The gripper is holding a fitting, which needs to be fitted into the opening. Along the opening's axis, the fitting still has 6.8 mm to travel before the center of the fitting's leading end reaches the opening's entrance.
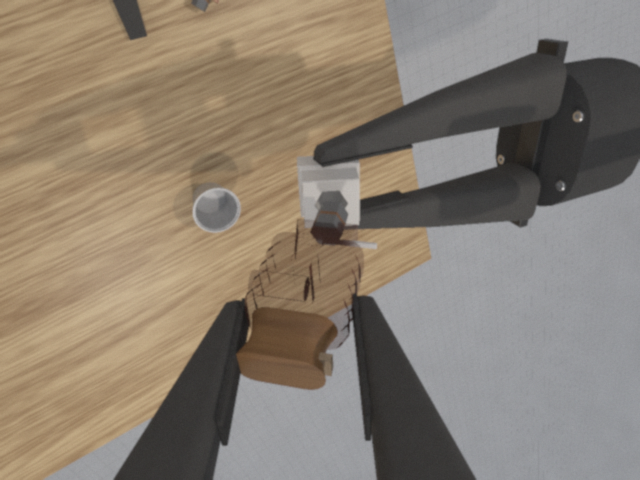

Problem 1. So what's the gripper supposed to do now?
Tilt the fitting's tail end 17° right and 7° towards the camera, pivoting on its leading end. Then guide it straight in.
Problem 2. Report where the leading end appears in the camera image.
[333, 211]
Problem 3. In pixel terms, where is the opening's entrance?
[331, 204]
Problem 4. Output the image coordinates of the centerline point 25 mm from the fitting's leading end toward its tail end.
[318, 255]
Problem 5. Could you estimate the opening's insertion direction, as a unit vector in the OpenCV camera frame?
[-0.04, -0.52, 0.85]
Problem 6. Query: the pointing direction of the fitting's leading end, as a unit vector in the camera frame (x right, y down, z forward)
[0.23, -0.63, 0.74]
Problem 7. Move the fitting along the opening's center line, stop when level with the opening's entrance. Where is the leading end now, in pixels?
[332, 203]
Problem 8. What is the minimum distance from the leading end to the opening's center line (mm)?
1
